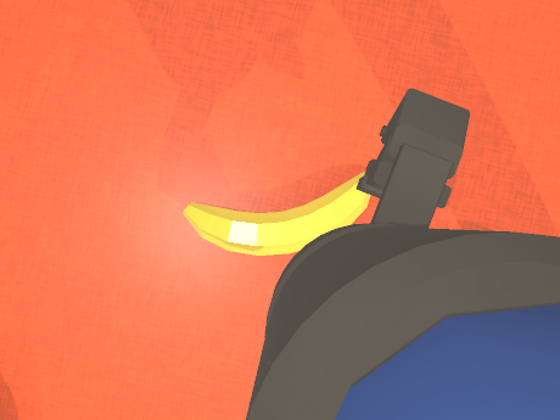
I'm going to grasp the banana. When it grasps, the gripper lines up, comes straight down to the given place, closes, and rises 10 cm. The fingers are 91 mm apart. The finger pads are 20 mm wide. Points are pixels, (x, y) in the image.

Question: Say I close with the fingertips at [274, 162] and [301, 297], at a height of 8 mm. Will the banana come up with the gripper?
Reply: Yes
